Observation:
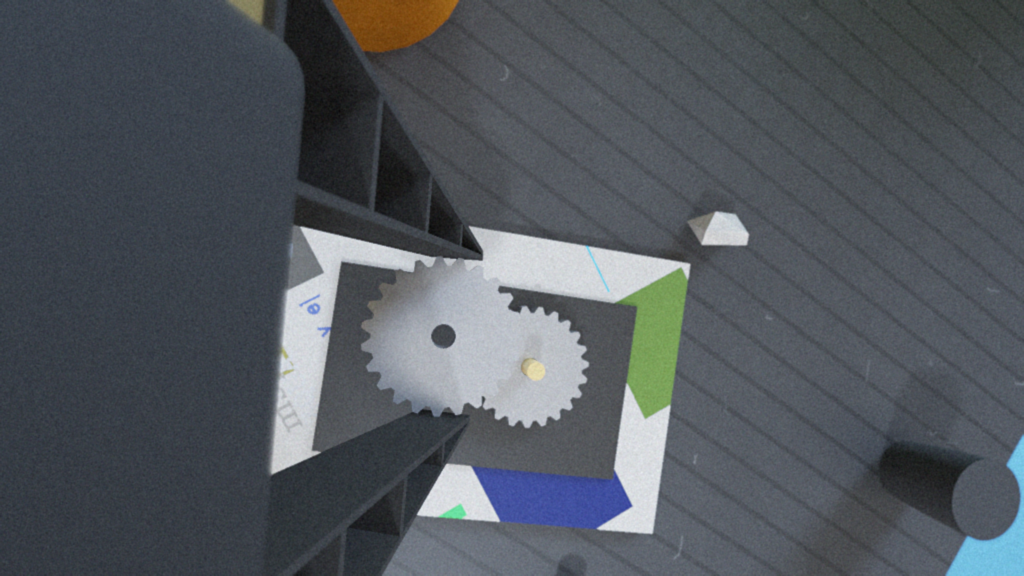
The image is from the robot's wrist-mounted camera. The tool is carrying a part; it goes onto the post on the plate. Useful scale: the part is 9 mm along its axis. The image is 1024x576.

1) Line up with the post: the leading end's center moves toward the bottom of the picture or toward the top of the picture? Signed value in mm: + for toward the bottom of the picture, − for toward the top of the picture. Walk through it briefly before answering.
Leading end at (442, 334), post at (536, 371)
Gap along the axis ≈ 28.6 mm
Pushed straight on, it lands at (438, 328)
Its miss has a component of 45.4 px toward the top of the picture
Scale that way ≈ 2.61 px/mm
Offset = 45.4 / 2.61 = 17.4 mm
=> 17.4
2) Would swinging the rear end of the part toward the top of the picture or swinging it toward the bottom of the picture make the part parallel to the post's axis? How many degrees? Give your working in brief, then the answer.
Leading end at (442, 334)
10 mm back along its center line: (443, 336)
If it were straight, that would be at (443, 336)
The difference has a component of 0.0 px toward the top of the picture
At about 3.23 px/mm, that's 0.0 / 3.23 = 0.0 mm
Its rear end leans asin(0.0 / 10) = 0° that way
=> 0 degrees
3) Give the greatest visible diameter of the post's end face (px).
18
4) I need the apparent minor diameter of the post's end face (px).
17
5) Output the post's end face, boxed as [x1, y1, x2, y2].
[527, 362, 545, 380]
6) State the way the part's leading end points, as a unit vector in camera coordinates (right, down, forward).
[-0.18, 0.00, 0.98]
